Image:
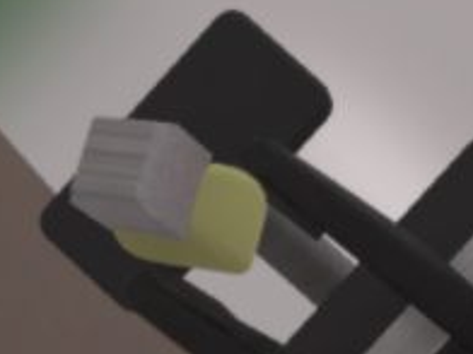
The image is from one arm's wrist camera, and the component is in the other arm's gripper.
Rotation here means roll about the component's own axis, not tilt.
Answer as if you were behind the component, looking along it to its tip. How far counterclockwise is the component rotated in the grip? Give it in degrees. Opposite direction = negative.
-31.8
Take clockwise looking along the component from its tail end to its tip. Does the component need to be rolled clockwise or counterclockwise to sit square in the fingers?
counterclockwise
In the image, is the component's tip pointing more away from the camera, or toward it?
toward
